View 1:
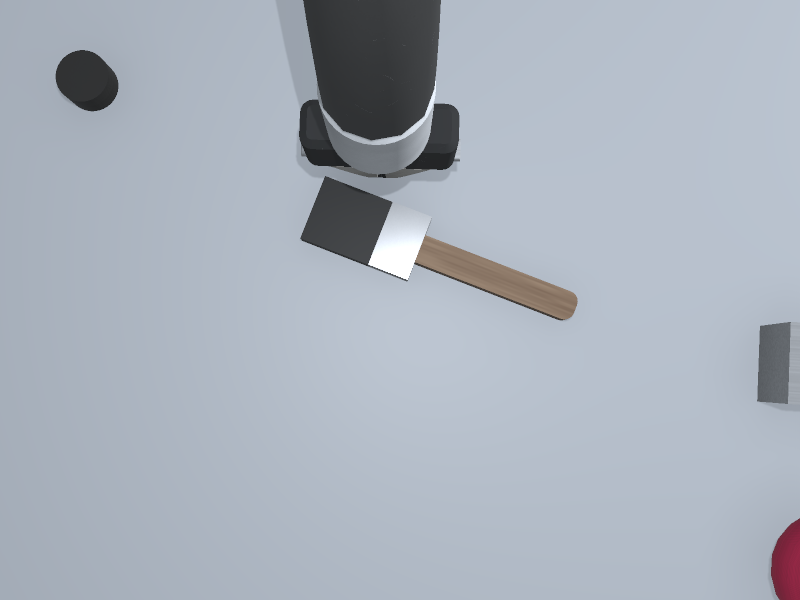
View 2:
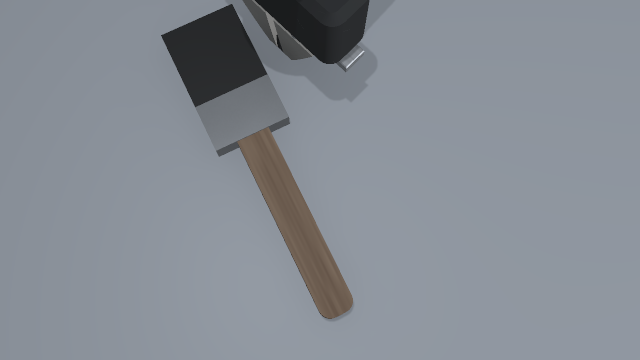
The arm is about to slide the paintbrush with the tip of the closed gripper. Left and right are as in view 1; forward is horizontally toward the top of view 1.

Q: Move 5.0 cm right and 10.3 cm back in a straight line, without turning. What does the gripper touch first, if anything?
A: The paintbrush
